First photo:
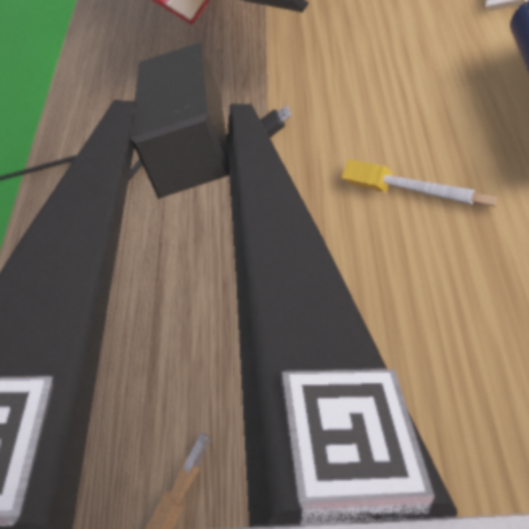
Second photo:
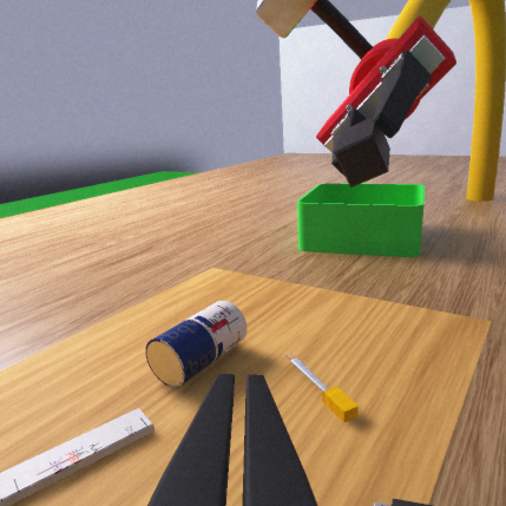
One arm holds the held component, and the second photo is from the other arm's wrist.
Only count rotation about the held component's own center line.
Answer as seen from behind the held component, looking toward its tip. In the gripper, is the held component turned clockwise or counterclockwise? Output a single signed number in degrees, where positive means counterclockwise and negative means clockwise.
+21
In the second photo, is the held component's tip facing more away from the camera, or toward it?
toward
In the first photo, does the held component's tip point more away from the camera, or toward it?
away
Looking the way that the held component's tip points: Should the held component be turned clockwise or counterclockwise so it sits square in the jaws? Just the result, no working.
clockwise
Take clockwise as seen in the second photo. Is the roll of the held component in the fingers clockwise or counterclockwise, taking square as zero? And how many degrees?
clockwise, 21 deg
